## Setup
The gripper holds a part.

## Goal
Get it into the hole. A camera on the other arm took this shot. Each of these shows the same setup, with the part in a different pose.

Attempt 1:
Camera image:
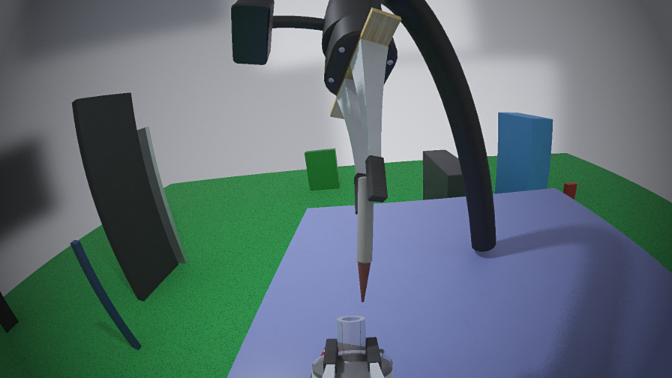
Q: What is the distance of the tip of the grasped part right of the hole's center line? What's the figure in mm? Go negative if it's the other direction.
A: 8

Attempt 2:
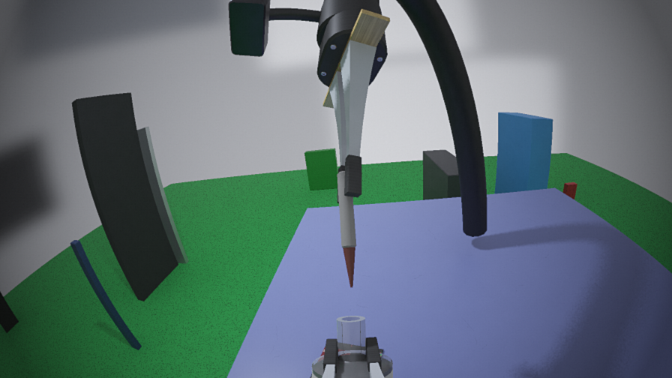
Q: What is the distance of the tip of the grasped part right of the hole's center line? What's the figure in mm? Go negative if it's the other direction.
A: 1
